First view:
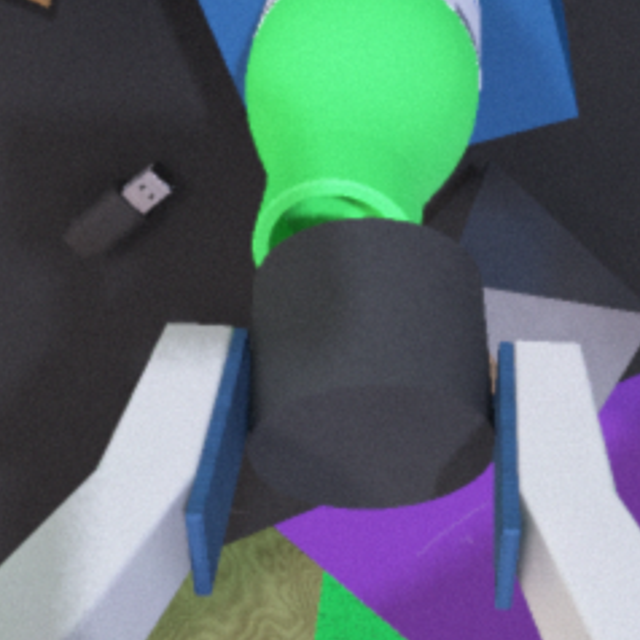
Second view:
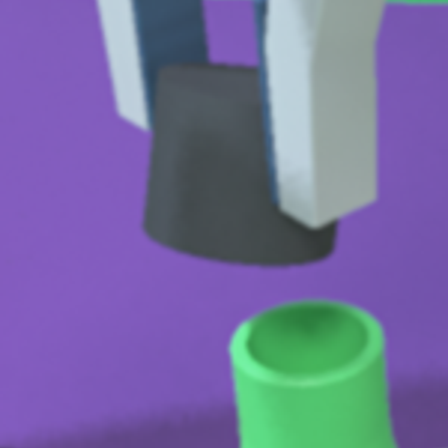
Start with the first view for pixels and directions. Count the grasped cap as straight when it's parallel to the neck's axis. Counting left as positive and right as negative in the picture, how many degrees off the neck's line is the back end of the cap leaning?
-8°
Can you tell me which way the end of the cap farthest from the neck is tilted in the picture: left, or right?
Right
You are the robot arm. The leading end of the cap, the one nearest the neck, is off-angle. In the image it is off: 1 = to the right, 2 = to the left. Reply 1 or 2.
2
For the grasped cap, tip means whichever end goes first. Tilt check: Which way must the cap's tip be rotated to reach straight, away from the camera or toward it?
The tip must be rotated 18° away from the camera.
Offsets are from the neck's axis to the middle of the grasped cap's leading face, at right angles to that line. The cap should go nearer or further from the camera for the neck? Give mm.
Further, 7 mm.
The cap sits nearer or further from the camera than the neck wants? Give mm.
Nearer, 7 mm.
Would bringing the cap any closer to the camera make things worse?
Yes
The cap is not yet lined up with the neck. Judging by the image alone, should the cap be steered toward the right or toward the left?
Toward the left
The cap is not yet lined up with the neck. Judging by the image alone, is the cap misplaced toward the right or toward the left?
Toward the right
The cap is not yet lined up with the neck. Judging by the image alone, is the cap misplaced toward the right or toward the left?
Toward the right
